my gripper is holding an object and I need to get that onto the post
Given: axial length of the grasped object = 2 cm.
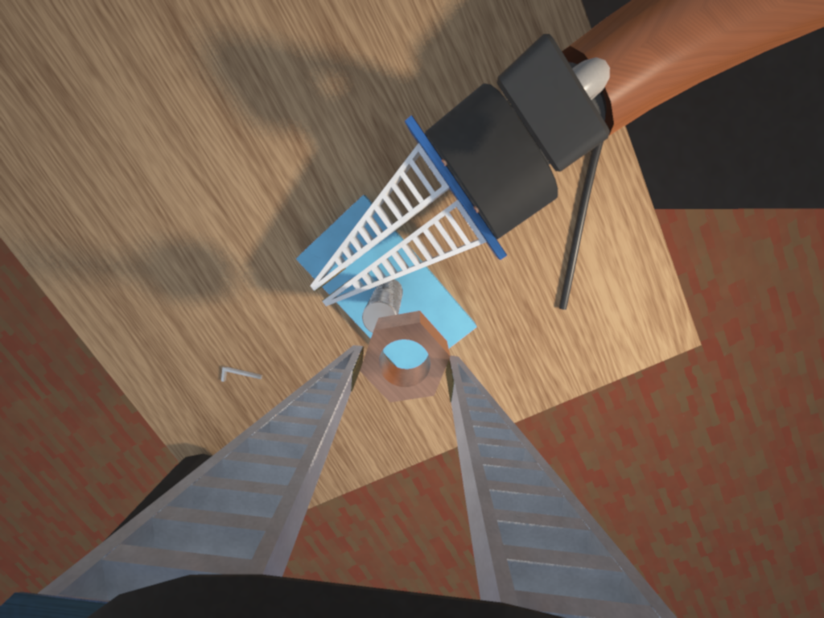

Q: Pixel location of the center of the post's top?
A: (379, 318)

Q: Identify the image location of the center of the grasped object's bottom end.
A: (406, 347)

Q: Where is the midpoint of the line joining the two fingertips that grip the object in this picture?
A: (404, 359)

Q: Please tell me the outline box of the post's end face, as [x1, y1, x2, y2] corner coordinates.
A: [363, 302, 395, 334]

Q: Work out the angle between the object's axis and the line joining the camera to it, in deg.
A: 22 degrees

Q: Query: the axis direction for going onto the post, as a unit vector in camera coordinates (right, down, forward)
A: [0.04, -0.26, 0.96]

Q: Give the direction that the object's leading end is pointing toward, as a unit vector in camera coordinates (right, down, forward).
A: [0.04, -0.26, 0.97]

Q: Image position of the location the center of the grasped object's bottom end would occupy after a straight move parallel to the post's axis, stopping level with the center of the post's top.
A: (408, 322)

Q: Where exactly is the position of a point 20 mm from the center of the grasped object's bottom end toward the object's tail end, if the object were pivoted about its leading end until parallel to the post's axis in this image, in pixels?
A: (404, 363)

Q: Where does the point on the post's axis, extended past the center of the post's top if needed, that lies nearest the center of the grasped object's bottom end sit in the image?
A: (370, 343)

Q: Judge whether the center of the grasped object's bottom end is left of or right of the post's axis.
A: Right

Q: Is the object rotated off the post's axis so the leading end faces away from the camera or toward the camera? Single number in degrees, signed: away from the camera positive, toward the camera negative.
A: 0

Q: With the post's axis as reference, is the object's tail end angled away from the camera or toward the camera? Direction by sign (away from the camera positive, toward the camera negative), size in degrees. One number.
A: 0
